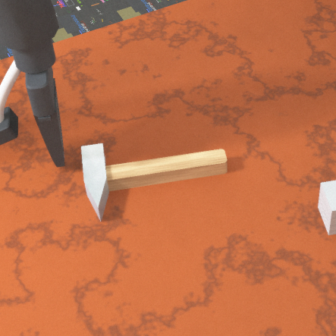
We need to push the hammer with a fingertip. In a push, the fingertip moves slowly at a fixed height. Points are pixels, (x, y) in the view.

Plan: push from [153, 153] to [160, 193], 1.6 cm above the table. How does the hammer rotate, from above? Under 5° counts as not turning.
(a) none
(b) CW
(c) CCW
b
